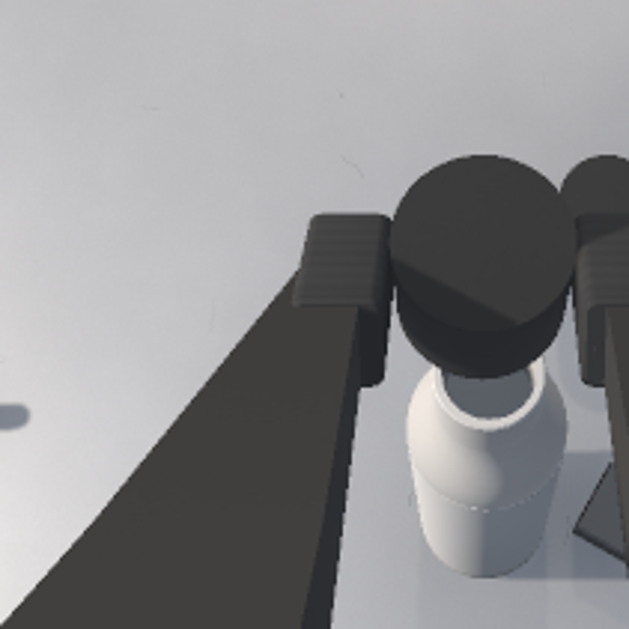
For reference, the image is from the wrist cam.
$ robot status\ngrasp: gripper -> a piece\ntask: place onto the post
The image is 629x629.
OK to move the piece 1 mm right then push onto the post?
Yes. It's already straight, so go ahead.
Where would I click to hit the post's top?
(489, 373)
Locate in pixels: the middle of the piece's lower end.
(481, 297)
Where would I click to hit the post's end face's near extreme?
(487, 429)
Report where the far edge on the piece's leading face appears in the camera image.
(483, 218)
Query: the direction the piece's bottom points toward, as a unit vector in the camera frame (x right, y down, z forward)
[-0.01, 0.35, 0.94]
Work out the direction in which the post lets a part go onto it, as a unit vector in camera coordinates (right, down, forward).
[-0.01, 0.34, 0.94]
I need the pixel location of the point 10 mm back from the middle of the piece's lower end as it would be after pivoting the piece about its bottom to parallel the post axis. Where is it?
(481, 271)
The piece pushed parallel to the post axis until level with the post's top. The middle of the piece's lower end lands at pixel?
(479, 373)
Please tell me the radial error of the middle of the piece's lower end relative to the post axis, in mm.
1
